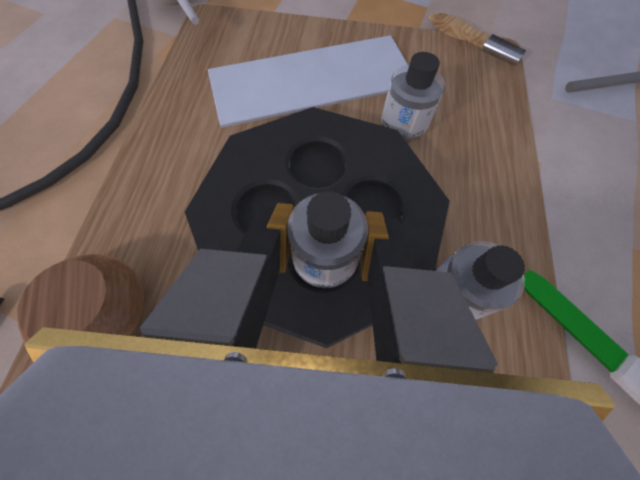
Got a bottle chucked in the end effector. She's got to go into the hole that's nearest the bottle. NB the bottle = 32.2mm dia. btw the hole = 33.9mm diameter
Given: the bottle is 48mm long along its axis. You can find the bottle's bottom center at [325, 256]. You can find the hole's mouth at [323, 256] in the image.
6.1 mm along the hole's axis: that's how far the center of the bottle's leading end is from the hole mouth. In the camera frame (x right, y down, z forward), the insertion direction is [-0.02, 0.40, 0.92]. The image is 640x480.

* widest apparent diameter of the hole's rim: 66 px
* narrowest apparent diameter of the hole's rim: 61 px
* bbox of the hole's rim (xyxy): [290, 227, 356, 288]
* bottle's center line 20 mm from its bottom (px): [326, 241]
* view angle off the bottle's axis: 20.3°
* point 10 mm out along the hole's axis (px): [323, 249]
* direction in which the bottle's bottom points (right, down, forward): [-0.01, 0.40, 0.92]
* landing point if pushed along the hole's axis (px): [325, 261]
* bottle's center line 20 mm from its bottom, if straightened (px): [326, 240]

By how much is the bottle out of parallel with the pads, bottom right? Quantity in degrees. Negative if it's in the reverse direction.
+0.4

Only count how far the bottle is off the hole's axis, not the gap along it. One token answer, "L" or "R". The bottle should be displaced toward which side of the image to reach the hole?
L

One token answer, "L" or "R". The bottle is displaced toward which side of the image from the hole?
R

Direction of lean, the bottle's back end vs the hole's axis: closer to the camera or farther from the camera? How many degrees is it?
0.4° closer

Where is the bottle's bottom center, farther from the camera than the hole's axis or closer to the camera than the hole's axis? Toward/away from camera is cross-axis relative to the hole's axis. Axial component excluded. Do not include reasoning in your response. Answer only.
closer

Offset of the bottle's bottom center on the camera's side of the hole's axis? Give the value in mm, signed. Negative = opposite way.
+2.3
